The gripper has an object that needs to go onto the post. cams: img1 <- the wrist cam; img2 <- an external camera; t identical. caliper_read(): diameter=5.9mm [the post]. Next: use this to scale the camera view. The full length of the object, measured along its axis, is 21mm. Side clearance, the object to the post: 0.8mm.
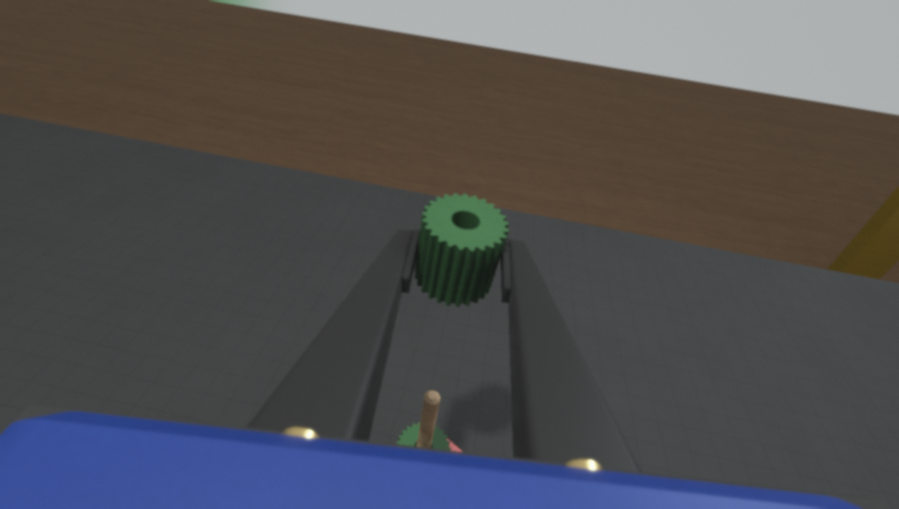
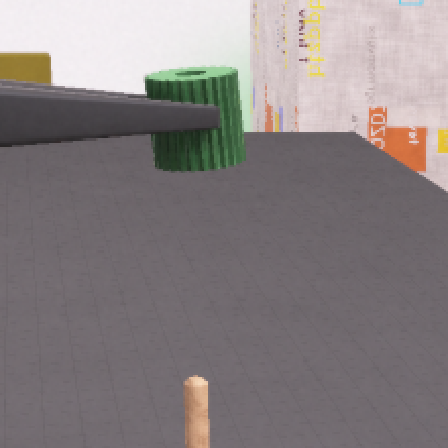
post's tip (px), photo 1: (432, 395)
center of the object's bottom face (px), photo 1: (453, 276)
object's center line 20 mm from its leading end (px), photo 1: (465, 223)
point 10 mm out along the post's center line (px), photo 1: (435, 378)
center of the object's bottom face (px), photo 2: (200, 162)
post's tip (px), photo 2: (195, 377)
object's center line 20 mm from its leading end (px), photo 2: (191, 78)
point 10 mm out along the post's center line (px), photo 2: (194, 339)
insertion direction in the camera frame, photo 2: [-0.03, 0.94, 0.33]
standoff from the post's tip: 54.4 mm
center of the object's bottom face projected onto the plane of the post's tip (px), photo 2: (205, 377)
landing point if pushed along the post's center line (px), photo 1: (433, 389)

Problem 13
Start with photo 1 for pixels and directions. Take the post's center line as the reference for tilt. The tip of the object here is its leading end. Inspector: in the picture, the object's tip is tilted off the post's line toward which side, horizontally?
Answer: Left

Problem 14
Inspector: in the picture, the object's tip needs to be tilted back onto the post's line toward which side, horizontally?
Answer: Right

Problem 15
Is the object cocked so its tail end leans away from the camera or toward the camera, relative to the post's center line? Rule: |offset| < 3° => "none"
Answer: toward

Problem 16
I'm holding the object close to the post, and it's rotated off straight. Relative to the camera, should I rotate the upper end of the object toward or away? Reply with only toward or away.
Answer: away

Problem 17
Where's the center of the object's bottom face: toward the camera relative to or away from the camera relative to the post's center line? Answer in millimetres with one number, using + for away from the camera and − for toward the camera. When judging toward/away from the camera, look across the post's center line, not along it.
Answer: +2.5

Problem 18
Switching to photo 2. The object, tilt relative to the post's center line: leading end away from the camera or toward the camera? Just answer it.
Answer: away

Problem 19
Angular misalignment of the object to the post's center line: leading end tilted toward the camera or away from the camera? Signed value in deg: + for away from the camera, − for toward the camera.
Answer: +2.7

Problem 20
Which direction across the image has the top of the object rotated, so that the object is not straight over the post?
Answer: Left

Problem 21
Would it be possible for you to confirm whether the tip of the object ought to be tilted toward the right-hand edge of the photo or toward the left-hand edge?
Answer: It ought to be tilted toward the left-hand edge.
